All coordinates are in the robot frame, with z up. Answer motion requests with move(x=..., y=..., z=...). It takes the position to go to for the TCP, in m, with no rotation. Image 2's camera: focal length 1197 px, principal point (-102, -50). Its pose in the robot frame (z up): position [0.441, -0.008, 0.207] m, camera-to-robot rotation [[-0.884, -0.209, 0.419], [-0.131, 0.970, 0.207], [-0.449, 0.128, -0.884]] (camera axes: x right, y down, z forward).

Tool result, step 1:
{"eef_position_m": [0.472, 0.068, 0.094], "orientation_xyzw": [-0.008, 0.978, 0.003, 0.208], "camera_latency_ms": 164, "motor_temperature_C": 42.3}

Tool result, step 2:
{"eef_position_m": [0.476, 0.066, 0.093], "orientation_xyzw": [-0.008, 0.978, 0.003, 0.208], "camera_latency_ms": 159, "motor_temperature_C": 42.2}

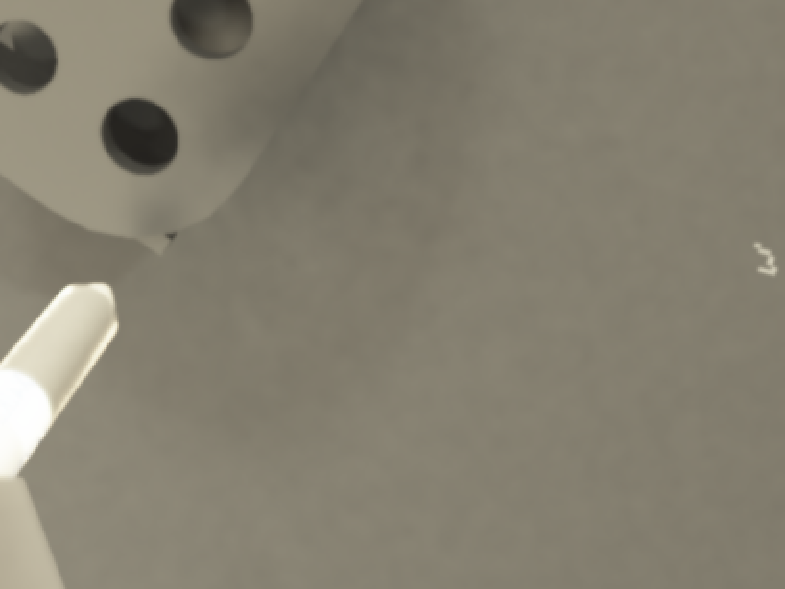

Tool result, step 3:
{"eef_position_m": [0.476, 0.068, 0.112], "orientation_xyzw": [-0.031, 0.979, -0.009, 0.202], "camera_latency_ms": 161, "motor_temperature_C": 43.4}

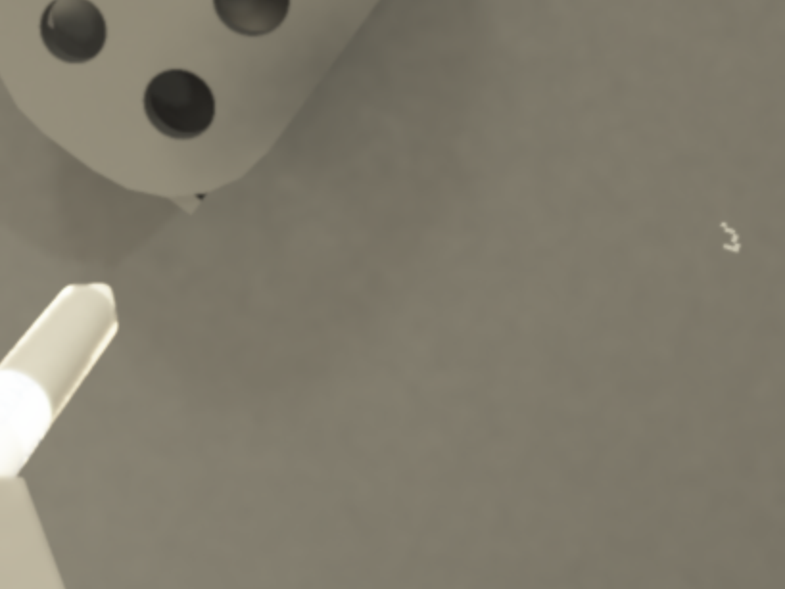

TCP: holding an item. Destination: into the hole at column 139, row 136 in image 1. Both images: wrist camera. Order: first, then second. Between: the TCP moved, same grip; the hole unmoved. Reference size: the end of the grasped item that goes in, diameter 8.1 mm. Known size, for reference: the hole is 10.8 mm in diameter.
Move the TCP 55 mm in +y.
move(x=0.476, y=0.123, z=0.112)
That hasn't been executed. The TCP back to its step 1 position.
move(x=0.472, y=0.068, z=0.094)
